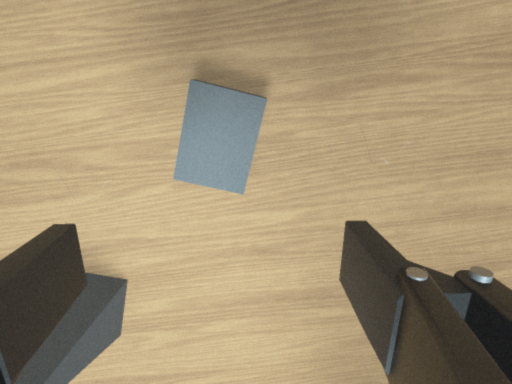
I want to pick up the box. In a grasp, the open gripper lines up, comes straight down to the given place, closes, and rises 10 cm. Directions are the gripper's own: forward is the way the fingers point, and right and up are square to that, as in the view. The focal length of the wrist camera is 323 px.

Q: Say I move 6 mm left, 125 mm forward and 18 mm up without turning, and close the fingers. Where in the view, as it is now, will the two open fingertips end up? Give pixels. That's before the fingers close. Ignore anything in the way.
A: [154, 137] and [283, 137]

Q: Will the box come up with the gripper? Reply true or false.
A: true

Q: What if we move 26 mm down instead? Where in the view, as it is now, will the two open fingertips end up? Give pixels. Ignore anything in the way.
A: [94, 317] and [335, 312]

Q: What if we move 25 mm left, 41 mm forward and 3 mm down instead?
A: [69, 215] and [263, 213]
